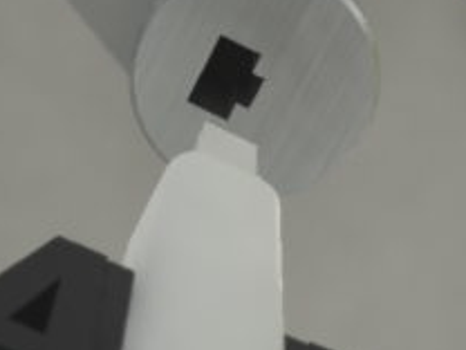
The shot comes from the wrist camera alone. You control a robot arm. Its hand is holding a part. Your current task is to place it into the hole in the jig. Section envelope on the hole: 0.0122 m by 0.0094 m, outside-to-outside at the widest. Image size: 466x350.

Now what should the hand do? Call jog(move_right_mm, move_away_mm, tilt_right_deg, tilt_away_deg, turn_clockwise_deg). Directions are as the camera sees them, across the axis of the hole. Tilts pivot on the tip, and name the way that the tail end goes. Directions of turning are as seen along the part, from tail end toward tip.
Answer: jog(0.0, -0.2, 0, 0, 0)
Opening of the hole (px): x=223, y=78
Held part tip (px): x=210, y=174
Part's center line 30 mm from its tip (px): x=192, y=297
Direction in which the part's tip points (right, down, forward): [-0.01, -0.29, 0.96]
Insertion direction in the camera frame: [-0.01, -0.29, 0.96]
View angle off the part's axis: 22°
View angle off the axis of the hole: 17°
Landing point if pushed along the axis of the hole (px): x=223, y=79
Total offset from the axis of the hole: 0 mm
